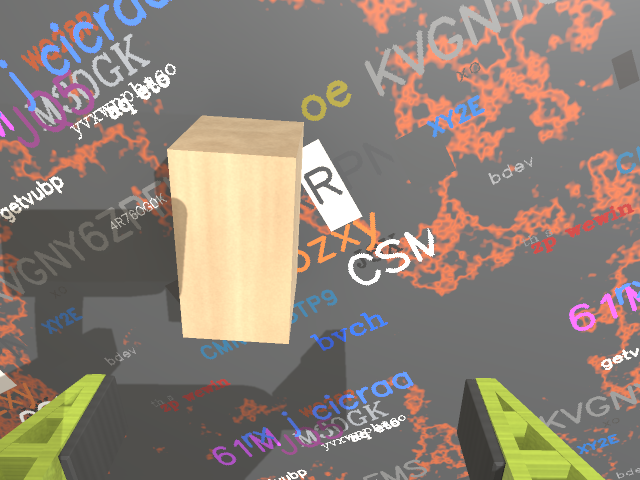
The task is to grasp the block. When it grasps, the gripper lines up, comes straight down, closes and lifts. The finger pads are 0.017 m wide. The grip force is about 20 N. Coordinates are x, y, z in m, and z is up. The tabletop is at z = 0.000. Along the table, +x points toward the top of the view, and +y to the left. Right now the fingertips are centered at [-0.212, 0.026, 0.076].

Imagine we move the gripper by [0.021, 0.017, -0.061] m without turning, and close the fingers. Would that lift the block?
Yes

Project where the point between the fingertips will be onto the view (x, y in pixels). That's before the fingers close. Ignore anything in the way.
[252, 218]

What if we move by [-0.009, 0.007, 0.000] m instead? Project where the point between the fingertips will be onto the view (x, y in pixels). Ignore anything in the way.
[264, 429]

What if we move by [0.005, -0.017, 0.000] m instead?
[362, 390]

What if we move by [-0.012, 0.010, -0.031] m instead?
[266, 356]

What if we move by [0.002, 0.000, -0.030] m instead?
[298, 319]

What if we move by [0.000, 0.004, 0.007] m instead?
[268, 425]

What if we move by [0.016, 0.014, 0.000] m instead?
[226, 351]

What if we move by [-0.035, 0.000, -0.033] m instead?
[300, 404]

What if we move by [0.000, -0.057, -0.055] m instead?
[472, 283]
